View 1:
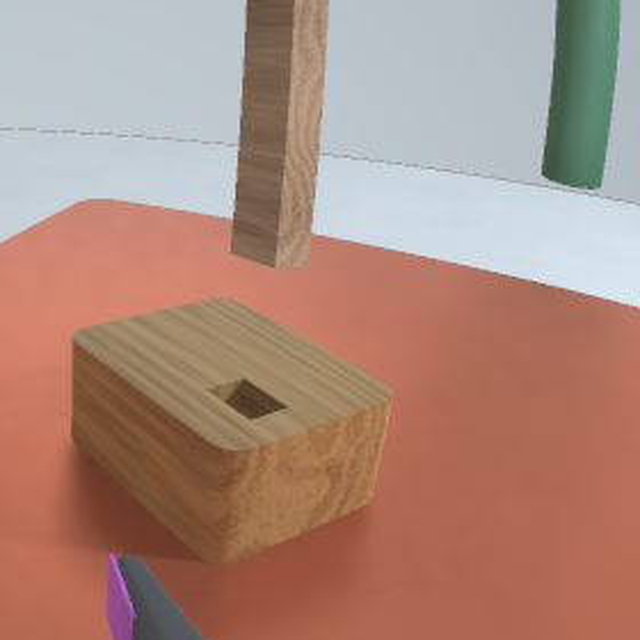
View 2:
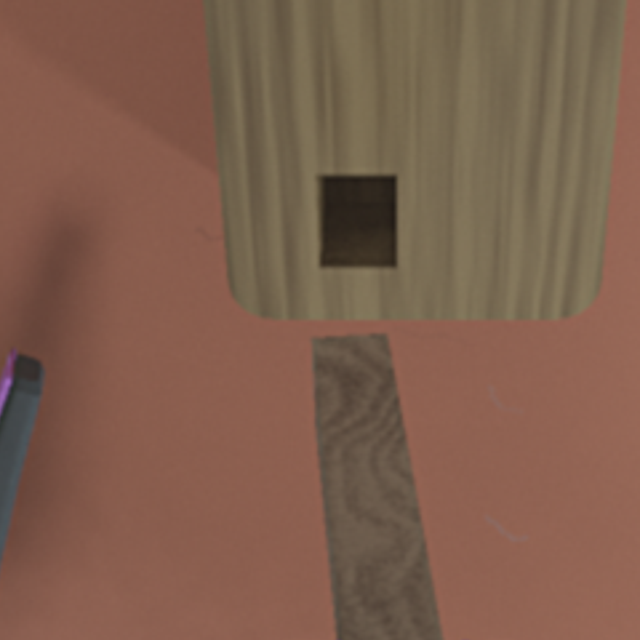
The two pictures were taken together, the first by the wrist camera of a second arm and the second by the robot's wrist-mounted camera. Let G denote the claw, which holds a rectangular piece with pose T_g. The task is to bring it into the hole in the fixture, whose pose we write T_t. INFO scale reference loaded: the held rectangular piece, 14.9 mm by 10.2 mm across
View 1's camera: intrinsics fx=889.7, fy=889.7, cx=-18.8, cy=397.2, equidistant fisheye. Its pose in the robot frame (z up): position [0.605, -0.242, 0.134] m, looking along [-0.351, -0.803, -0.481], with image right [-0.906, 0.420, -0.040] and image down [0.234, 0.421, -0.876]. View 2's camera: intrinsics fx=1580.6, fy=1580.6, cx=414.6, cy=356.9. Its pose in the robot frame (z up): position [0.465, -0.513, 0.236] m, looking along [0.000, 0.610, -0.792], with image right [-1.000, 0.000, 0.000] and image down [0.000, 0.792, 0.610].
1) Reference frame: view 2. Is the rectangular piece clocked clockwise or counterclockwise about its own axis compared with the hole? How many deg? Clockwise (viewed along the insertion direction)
0°
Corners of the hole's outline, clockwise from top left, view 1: [205, 389], [243, 378], [288, 407], [249, 420]
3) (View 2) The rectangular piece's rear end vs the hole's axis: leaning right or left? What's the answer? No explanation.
Right
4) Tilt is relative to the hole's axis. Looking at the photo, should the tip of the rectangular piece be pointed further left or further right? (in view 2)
It should be pointed further right.
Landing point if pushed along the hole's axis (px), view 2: [358, 235]
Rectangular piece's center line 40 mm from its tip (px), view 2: [376, 571]
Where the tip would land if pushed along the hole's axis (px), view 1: [253, 402]
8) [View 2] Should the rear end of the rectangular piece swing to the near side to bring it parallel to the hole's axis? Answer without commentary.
No
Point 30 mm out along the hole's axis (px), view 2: [351, 340]
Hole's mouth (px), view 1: [246, 398]
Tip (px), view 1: [268, 259]
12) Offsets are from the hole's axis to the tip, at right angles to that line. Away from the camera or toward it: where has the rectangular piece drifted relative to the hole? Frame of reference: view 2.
Away from it
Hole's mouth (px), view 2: [357, 222]
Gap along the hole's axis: 36.2 mm
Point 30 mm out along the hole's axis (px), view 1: [258, 282]
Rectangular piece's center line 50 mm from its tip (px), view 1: [285, 33]
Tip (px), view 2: [350, 382]
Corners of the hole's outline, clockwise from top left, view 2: [315, 174], [397, 174], [397, 268], [319, 268]
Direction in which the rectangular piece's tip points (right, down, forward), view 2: [-0.11, -0.53, 0.84]
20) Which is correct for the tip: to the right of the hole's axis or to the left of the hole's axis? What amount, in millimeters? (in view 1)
Right, 1.8 mm
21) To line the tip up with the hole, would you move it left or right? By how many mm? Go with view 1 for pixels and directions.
Left, 1.8 mm
